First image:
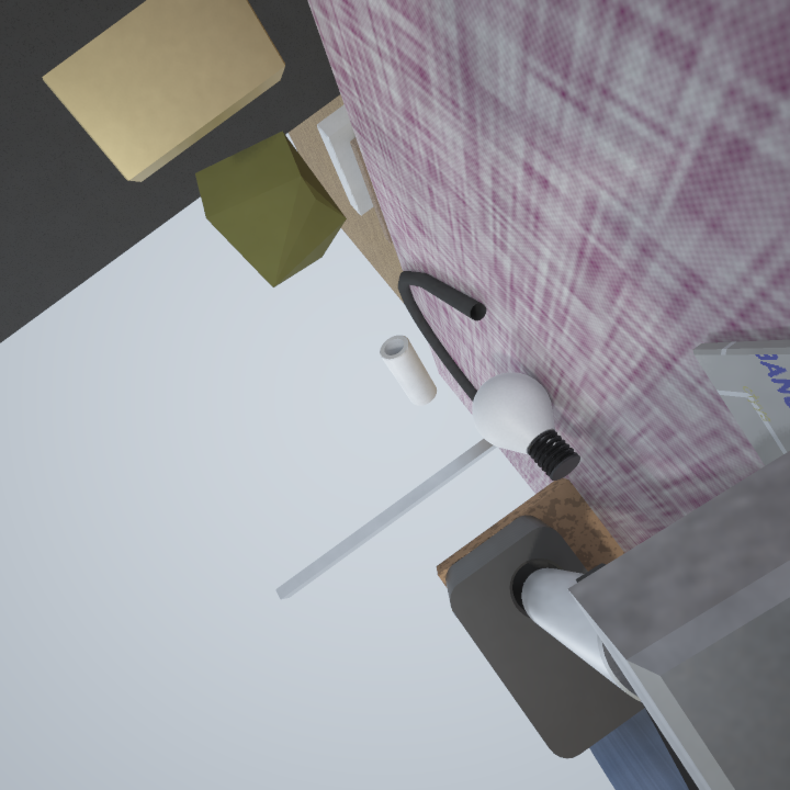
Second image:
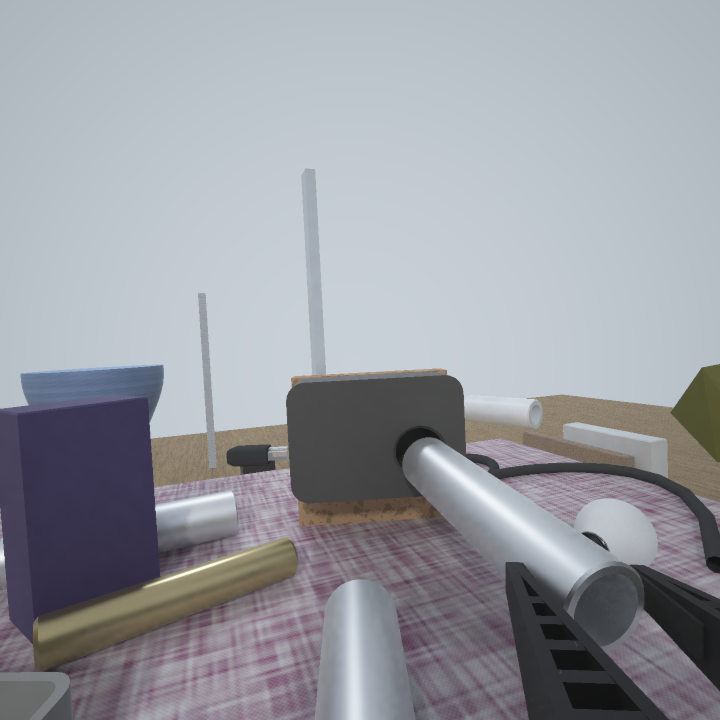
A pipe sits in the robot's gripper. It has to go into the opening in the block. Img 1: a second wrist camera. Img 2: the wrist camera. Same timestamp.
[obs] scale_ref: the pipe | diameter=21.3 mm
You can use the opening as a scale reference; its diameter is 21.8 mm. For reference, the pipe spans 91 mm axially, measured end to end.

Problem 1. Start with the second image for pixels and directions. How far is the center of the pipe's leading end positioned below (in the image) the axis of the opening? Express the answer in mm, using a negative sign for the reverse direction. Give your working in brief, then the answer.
Leading end at (426, 462), opening at (420, 452)
Gap along the axis ≈ 12.0 mm
Pushed straight in, it lands at (420, 455)
Its miss has a component of 2.1 px down in the image
Scale that way ≈ 2.24 px/mm
Offset = 2.1 / 2.24 = 0.9 mm
Final answer: 0.9

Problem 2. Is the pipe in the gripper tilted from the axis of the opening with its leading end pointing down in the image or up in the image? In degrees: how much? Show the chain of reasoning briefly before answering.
Leading end at (426, 462)
50 mm back along its center line: (495, 518)
If it were straight, that would be at (461, 507)
The difference has a component of 13.7 px down in the image
At about 3.28 px/mm, that's 13.7 / 3.28 = 4.2 mm
Its rear end leans asin(4.2 / 50) = 5° that way, so its leading end points up in the image
Final answer: Up, 5°
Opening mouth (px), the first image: (540, 589)
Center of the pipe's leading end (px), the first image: (551, 598)
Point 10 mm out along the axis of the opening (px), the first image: (547, 597)
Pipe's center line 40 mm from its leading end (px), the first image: (581, 611)
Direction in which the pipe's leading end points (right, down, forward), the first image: [0.11, 0.30, 0.95]
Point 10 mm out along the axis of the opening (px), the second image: (425, 458)
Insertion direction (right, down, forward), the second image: [-0.03, -0.04, 1.00]
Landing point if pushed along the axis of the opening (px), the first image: (542, 587)

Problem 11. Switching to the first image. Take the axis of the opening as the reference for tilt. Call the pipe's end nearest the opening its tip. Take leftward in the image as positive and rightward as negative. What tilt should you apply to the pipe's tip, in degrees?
3°

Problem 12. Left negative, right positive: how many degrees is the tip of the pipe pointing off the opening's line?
3°

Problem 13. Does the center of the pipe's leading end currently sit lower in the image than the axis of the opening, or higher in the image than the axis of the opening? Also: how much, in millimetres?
Higher, 0.6 mm
